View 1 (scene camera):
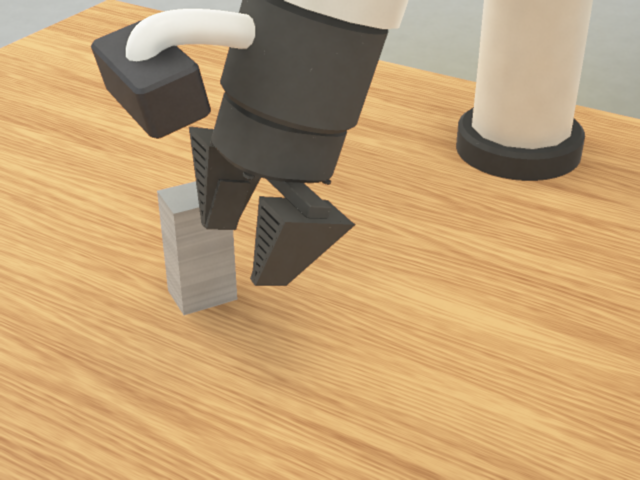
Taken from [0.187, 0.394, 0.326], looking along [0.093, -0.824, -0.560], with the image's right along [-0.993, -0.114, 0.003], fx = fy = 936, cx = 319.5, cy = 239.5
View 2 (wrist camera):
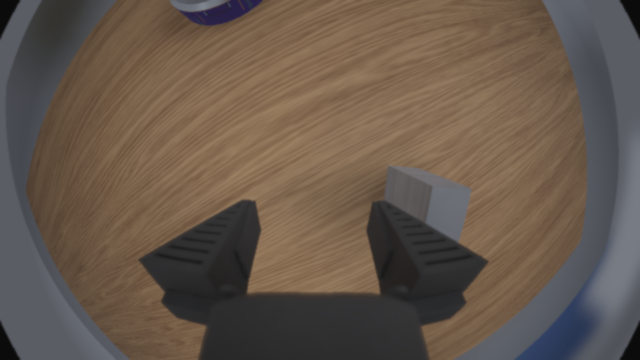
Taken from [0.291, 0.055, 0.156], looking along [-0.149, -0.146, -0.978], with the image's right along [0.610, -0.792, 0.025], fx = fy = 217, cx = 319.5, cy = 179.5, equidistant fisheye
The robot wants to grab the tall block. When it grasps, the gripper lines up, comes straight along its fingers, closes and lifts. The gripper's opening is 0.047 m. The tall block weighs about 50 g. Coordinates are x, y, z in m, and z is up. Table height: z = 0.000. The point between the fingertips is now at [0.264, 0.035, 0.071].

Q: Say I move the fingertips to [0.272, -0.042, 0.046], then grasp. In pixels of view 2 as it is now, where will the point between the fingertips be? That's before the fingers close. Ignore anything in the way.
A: [415, 257]

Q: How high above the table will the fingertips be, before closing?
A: 0.046 m

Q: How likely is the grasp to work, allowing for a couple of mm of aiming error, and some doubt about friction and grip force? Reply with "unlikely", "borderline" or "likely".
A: unlikely

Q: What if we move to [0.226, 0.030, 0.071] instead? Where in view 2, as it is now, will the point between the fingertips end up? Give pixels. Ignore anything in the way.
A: [273, 278]

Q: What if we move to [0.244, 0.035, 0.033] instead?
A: [293, 218]
